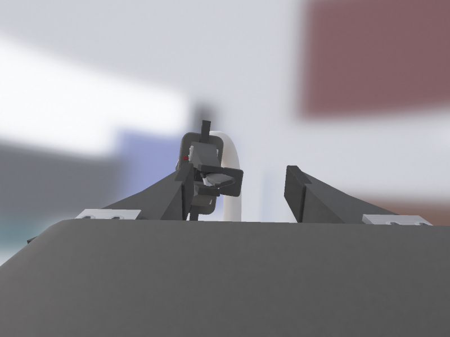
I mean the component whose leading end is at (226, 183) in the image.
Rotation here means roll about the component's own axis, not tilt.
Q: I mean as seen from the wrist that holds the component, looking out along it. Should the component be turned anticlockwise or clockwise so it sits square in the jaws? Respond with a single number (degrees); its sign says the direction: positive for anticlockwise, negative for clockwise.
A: 23

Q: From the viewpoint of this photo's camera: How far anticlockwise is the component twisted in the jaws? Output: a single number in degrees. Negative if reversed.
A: 23
